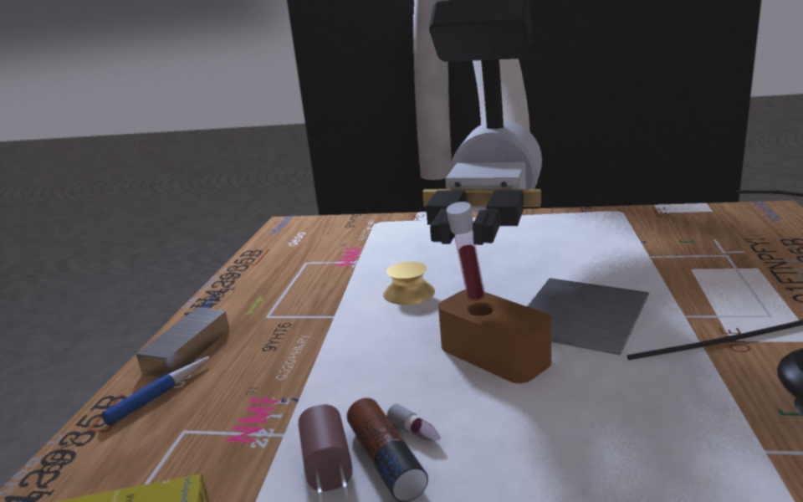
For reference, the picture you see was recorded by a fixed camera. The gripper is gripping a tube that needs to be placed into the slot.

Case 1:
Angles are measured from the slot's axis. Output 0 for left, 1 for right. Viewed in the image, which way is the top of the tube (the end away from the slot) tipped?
0

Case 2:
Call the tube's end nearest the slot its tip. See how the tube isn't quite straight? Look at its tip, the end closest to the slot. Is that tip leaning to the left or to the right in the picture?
Right

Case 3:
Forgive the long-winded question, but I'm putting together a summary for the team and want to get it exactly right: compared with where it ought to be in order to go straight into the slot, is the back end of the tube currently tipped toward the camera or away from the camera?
Toward

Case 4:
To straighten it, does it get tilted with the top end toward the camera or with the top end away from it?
Top away

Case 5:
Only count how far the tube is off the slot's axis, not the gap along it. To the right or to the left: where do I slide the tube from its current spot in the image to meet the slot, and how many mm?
To the right, 2.7 mm

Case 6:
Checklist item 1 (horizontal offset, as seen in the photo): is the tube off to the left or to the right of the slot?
Left

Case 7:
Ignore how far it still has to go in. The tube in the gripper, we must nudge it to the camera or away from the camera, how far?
Away from the camera, 3.8 mm.
